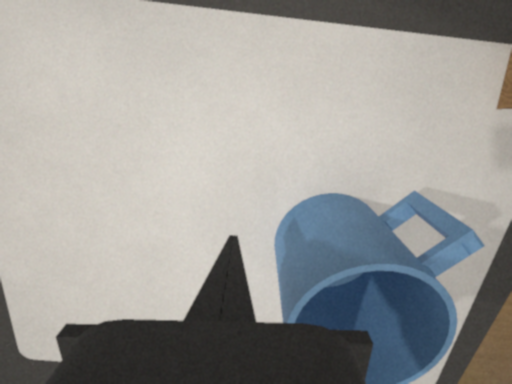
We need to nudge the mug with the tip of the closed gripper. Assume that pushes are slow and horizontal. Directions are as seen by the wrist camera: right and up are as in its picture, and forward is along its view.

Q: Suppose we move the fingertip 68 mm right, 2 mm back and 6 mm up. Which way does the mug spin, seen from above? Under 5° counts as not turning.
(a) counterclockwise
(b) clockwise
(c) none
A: b

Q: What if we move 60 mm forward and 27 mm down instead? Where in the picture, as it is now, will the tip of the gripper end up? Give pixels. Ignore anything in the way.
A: (239, 264)

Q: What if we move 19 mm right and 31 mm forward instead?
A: (266, 235)

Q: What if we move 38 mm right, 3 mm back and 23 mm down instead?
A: (303, 288)

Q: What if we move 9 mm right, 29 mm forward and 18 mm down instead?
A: (250, 263)

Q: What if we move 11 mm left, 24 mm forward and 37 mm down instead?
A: (218, 295)

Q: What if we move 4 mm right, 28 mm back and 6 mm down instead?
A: (236, 268)

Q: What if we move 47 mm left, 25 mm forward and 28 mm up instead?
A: (162, 192)

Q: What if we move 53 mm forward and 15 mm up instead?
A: (239, 209)
